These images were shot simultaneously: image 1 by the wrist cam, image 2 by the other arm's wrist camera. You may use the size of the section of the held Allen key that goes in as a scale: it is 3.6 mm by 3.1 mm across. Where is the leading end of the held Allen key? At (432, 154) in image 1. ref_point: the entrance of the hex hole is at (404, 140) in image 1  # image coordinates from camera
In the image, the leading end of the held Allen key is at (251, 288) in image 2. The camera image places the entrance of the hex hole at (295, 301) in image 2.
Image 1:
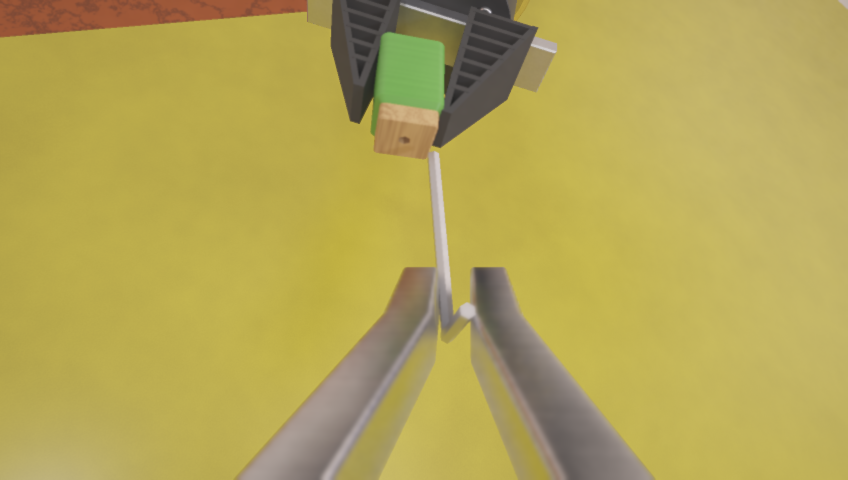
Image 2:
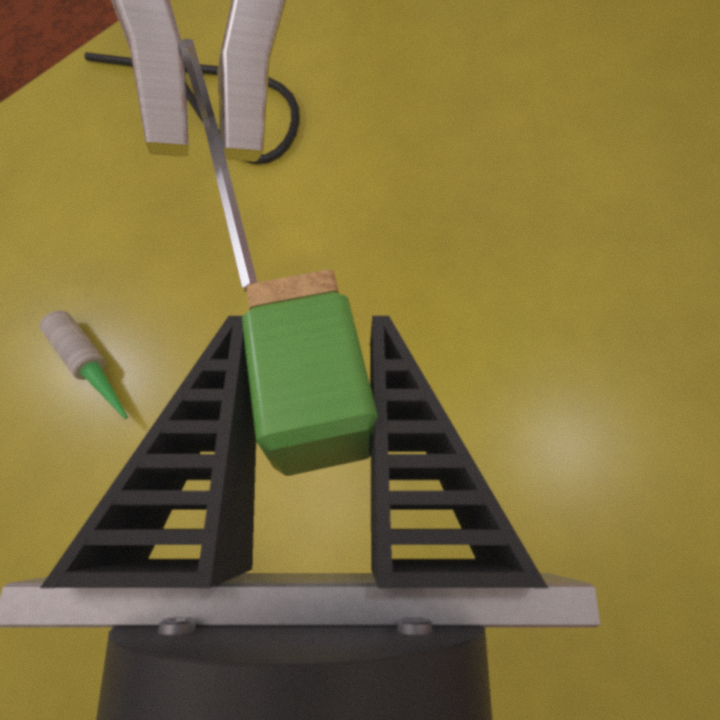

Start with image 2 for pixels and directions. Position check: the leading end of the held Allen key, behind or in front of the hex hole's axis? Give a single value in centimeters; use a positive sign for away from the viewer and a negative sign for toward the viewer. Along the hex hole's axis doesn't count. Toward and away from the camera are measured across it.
-0.1

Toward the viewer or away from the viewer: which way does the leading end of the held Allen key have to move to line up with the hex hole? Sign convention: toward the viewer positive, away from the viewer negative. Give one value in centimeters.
-0.1

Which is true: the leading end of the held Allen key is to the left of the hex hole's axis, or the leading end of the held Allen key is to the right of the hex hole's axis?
left

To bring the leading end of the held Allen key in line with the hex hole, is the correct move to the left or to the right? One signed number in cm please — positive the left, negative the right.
-0.9

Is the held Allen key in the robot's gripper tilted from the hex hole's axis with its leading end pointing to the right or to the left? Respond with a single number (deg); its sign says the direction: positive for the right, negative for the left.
+5

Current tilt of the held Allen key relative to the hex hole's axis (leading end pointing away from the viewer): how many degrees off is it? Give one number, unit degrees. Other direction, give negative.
+2

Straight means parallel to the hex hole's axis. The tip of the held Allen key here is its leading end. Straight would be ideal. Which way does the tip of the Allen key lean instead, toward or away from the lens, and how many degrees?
Away from the lens, 2°
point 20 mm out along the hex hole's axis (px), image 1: (401, 198)
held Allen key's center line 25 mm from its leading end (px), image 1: (439, 229)
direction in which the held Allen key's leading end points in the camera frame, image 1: [-0.06, -0.90, 0.44]
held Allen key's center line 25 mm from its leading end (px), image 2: (229, 200)
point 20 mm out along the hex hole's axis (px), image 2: (282, 229)
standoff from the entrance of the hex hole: 0.4 cm
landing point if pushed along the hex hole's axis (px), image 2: (253, 305)
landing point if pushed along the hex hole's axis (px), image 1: (433, 141)

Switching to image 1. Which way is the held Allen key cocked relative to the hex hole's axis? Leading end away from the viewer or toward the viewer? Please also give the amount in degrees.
1° away
